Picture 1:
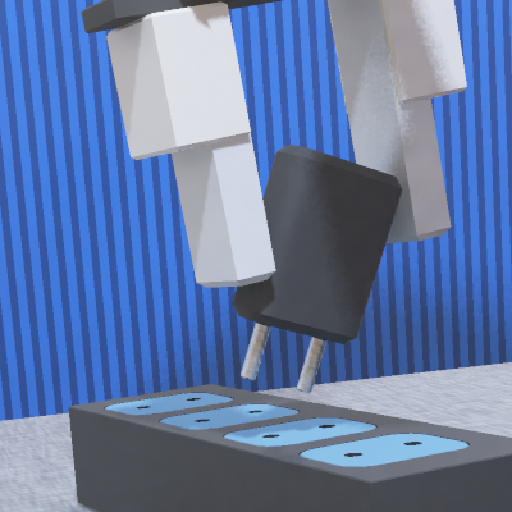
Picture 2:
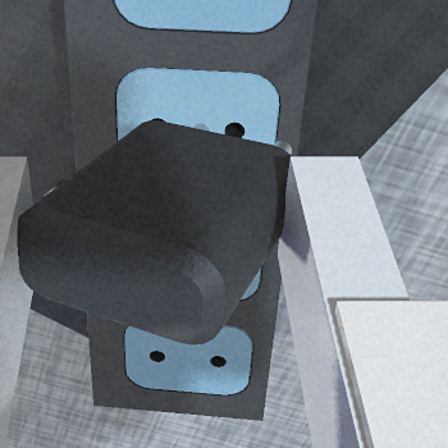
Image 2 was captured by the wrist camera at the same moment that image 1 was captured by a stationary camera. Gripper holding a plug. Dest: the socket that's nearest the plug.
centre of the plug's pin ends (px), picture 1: (275, 385)
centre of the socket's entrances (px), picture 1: (299, 431)
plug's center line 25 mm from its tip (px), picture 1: (301, 298)
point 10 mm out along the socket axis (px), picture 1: (297, 396)
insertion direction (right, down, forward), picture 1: [0.09, 0.97, 0.21]
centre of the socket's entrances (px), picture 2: (196, 129)
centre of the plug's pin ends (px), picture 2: (241, 140)
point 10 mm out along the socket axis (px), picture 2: (193, 150)
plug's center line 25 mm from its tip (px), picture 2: (199, 185)
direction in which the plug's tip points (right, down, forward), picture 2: [0.42, -0.41, 0.81]
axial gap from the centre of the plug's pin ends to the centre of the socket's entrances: 16 mm
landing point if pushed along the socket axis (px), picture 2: (242, 106)
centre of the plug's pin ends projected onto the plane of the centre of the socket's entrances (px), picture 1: (279, 439)
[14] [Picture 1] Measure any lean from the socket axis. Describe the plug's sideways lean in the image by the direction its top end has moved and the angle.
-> Right, 20°
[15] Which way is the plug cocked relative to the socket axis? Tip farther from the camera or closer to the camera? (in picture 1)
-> closer
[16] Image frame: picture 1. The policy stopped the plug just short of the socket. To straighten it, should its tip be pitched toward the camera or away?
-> Its tip should be pitched away from the camera.
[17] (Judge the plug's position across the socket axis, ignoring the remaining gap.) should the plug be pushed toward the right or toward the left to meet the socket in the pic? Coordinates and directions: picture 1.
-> toward the right
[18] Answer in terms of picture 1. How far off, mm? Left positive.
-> 6 mm
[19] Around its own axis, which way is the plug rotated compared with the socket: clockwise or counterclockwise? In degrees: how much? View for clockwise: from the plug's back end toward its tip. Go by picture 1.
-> 0°
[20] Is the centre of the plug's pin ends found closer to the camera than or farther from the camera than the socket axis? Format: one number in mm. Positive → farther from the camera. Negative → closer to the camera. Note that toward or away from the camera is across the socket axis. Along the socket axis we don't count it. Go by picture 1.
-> -12
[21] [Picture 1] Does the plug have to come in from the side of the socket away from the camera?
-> No
